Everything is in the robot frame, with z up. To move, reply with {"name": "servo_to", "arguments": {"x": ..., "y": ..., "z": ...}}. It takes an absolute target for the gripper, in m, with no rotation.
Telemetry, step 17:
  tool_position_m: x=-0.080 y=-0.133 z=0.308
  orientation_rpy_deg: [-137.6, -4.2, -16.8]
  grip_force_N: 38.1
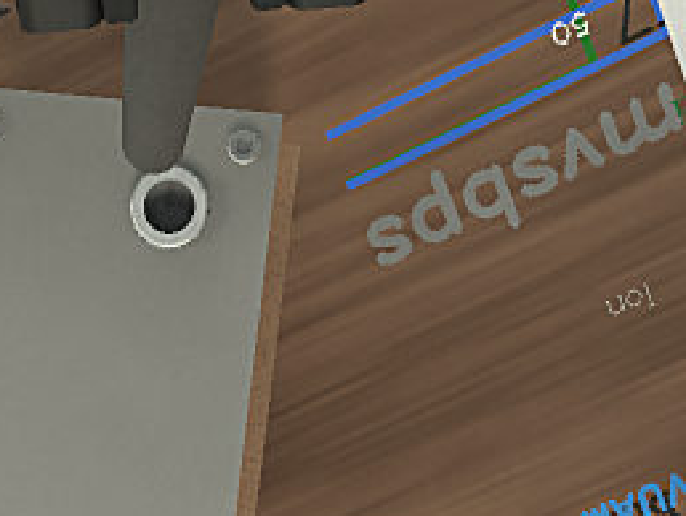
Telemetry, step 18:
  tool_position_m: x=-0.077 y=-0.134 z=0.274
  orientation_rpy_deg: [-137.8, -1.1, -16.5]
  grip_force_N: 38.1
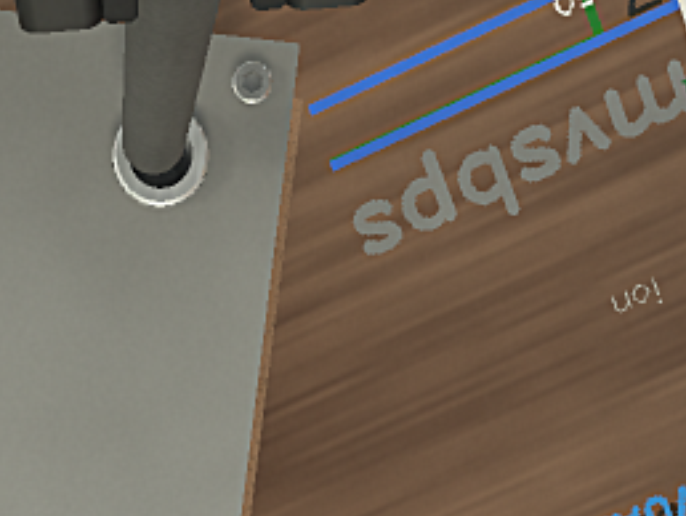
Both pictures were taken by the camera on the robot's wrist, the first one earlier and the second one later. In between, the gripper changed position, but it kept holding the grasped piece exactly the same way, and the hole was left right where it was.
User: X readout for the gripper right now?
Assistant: -0.077
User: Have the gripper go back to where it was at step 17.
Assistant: {"name": "servo_to", "arguments": {"x": -0.080, "y": -0.133, "z": 0.308}}
